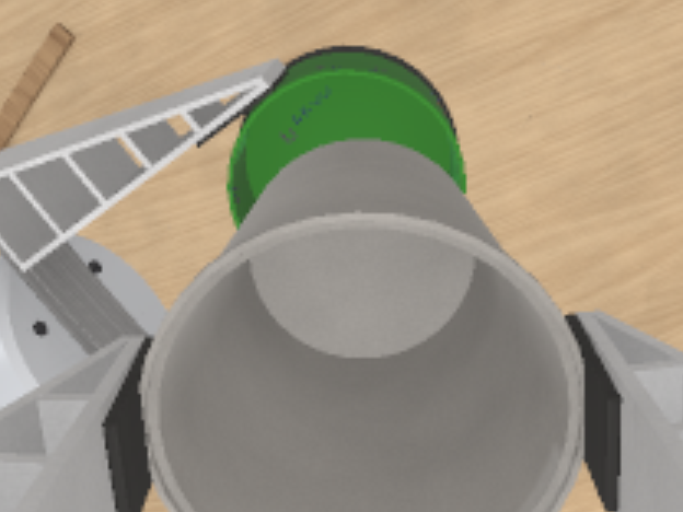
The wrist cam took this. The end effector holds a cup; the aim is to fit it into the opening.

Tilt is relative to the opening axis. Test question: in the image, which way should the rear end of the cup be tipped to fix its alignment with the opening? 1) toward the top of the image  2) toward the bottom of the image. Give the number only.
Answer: 2
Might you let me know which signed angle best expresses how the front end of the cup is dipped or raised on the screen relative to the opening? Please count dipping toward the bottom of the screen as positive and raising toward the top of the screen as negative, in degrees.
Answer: +2°
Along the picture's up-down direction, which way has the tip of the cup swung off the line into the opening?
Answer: Downward
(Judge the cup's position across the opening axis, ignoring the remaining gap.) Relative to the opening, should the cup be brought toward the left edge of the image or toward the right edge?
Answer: It should be brought toward the left edge.
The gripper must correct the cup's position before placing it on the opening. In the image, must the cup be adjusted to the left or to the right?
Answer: To the left
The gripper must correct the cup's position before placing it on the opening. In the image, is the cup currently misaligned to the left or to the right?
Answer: To the right
